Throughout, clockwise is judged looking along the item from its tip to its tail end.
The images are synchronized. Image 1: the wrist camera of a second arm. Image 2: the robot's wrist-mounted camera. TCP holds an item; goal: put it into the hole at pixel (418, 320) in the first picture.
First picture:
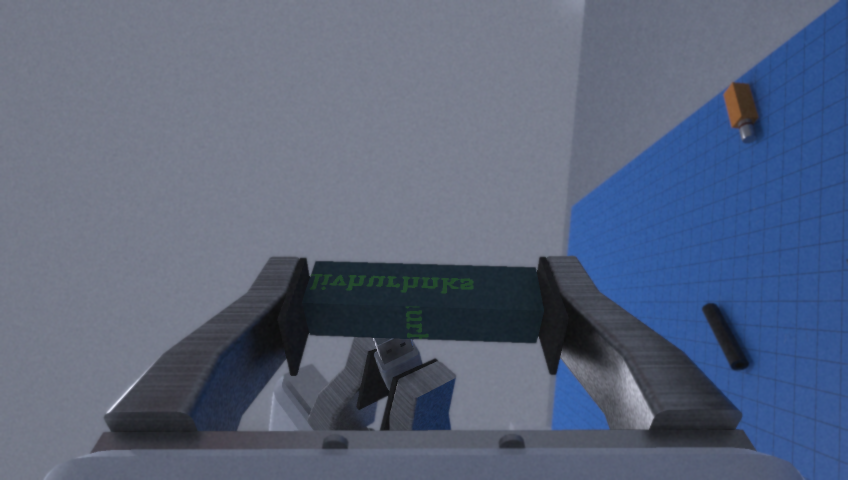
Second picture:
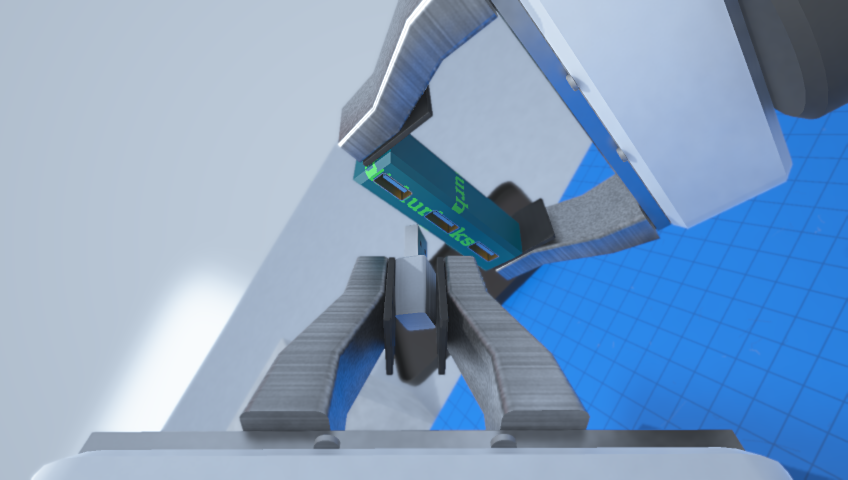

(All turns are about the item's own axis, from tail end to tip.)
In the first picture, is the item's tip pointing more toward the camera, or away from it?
toward

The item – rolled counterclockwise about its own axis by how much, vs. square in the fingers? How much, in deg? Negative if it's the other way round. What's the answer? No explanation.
-16

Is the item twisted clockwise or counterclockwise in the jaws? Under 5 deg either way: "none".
clockwise
